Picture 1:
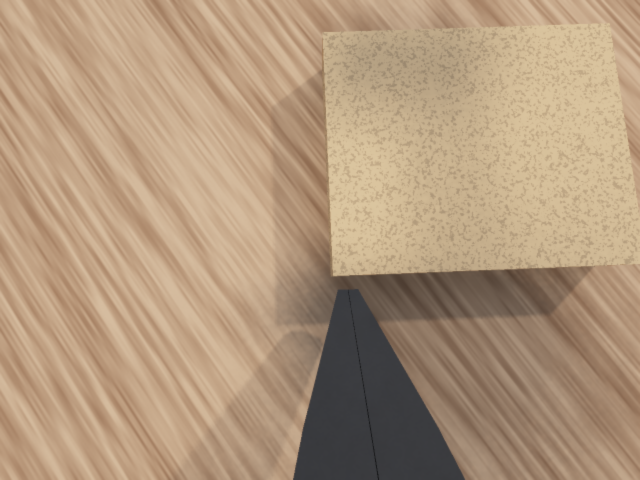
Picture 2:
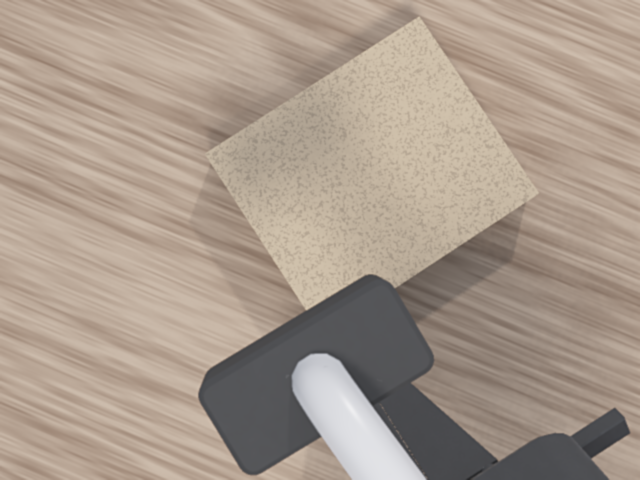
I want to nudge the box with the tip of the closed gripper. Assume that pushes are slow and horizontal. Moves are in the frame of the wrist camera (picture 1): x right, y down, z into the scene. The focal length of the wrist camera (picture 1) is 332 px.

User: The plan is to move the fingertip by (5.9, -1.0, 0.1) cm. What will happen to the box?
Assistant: It slides along with almost no turn.

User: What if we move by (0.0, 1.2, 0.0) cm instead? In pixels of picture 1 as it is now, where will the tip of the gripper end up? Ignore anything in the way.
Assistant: (347, 337)

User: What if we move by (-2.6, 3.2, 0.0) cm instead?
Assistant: (273, 392)
